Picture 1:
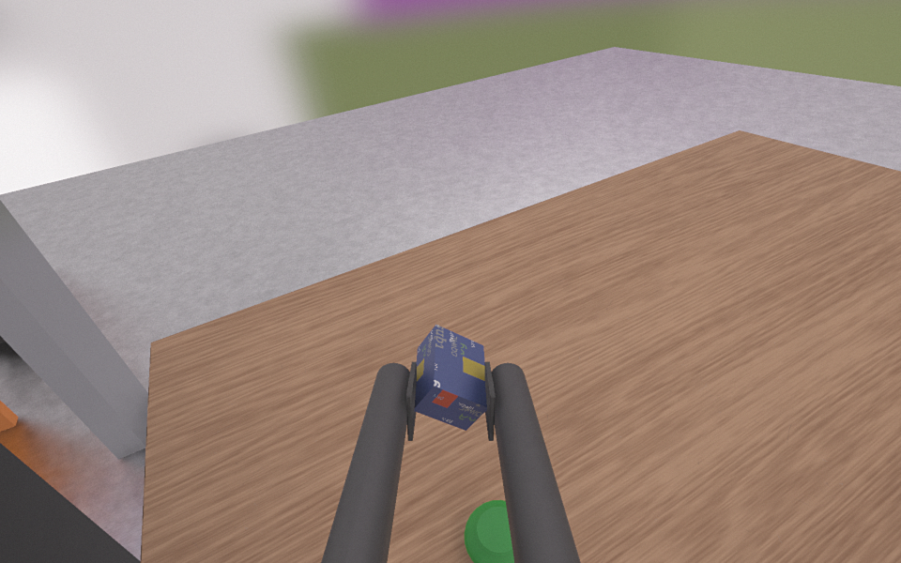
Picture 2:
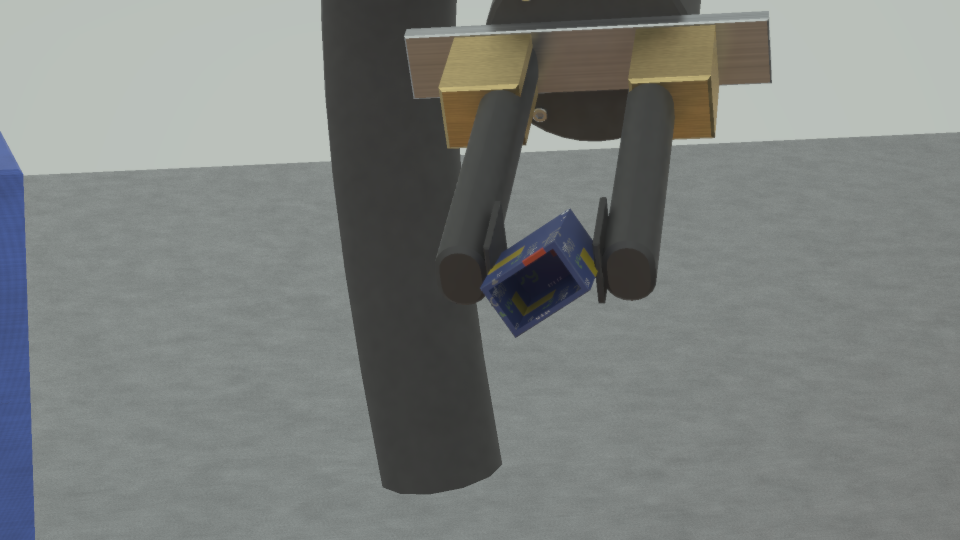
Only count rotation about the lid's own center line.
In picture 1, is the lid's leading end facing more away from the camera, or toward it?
Away
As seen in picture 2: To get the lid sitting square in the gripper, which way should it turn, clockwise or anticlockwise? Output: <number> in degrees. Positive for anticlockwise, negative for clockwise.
-31
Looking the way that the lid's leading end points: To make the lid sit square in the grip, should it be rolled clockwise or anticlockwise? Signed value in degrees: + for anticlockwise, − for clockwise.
+31
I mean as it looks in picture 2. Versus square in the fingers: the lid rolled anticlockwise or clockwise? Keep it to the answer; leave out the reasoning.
Anticlockwise
